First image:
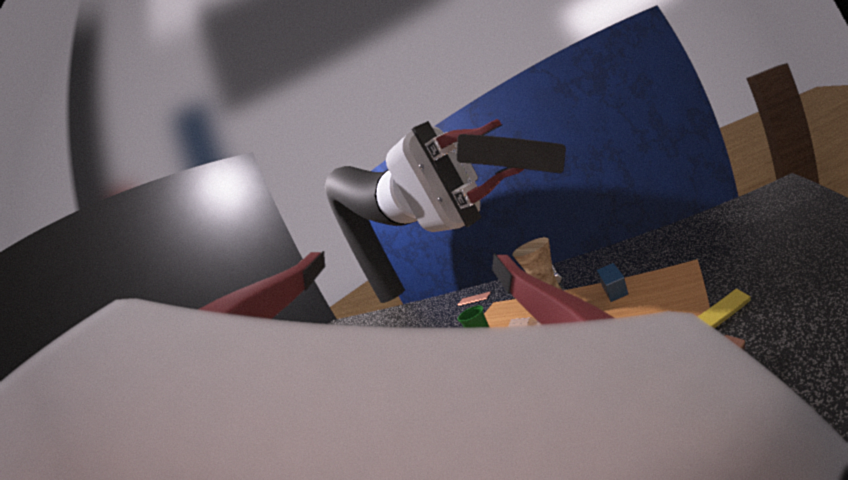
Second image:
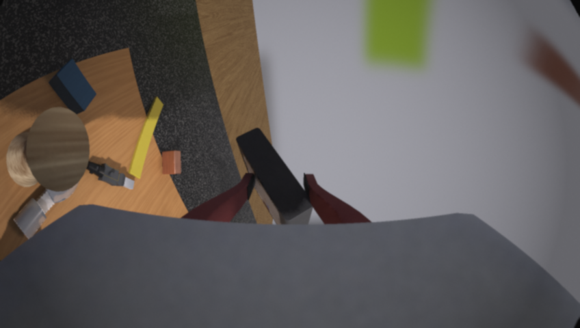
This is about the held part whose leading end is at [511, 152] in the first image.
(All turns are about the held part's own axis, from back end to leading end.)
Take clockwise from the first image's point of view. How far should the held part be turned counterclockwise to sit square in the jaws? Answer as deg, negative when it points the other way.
32
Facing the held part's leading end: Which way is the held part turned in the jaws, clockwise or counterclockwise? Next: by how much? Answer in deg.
32 degrees clockwise
